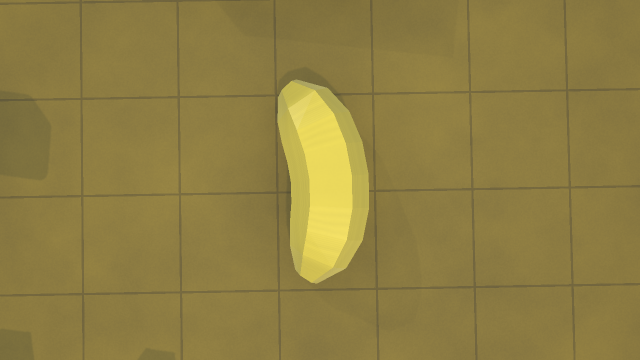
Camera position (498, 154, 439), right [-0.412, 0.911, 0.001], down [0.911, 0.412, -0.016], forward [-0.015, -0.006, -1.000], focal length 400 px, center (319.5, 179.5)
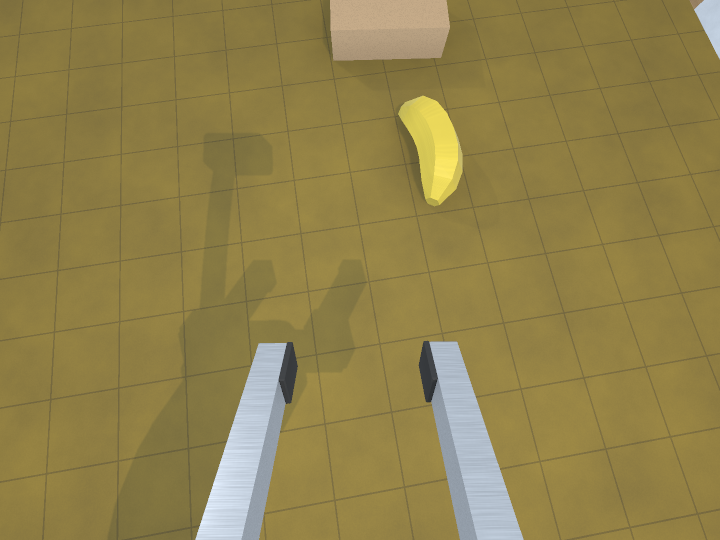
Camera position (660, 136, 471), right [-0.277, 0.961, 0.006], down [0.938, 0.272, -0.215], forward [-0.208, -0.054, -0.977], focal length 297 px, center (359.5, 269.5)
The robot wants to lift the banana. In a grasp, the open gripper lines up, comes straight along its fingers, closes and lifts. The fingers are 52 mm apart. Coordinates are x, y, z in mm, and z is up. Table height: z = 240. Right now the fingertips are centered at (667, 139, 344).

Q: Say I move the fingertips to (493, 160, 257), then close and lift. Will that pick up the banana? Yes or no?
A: Yes
